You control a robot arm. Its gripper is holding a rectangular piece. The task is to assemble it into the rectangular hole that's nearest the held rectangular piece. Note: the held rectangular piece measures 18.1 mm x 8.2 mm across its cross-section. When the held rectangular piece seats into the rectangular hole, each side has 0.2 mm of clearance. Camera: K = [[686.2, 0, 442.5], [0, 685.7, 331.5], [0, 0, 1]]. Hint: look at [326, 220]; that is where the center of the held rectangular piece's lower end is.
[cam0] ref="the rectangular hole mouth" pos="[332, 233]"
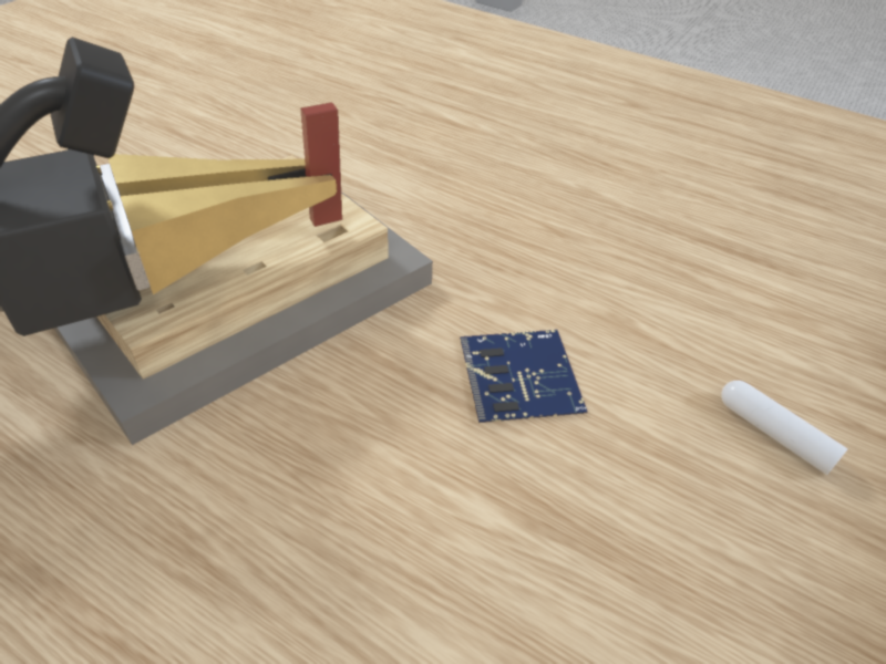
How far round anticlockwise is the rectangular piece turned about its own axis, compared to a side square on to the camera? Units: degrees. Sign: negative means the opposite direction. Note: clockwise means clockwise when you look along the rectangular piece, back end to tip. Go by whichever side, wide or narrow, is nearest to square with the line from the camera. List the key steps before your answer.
Across its tip, its midline runs from [313, 223] to [339, 217]
Square to the camera, that would run from [312, 220] to [340, 219]
So it's rolled about 18° anticlockwise
Answer: 18
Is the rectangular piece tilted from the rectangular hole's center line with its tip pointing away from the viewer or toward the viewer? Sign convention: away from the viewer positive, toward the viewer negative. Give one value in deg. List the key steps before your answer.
If it were straight, the rectangular piece would be seen about 54° from end-on
It's seen about 51° from end-on
Its back end leans 54 - 51 = 3° toward the viewer, so its tip points away from the viewer
Answer: 3
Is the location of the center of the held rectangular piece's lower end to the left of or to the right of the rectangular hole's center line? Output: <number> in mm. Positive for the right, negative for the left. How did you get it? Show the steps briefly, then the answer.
Tip at [326, 220], rectangular hole at [332, 233]
Gap along the axis ≈ 11.3 mm
Pushed straight in, it lands at [327, 235]
Its miss has a component of 5.1 px to the left
Scale that way ≈ 1.63 px/mm
Offset = 5.1 / 1.63 = 3.1 mm
Answer: -3.1
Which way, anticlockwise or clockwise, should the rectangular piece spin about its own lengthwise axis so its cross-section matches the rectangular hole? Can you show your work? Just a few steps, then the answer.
Across its tip, its midline runs from [313, 223] to [339, 217]
Matched to the rectangular hole, that would run from [314, 225] to [337, 215]
So it's rolled about 14° clockwise
Answer: anticlockwise
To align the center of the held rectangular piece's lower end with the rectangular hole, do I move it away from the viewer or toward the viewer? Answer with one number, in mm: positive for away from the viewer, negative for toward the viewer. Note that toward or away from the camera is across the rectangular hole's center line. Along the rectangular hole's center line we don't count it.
1.9
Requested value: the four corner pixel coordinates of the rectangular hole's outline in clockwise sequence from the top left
[316, 235], [340, 224], [348, 230], [324, 241]
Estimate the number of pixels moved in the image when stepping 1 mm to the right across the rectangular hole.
1.6
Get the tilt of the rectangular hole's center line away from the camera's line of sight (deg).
53°
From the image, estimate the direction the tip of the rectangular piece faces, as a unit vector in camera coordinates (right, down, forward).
[-0.08, 0.66, 0.74]
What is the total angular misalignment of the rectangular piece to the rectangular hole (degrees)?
4°
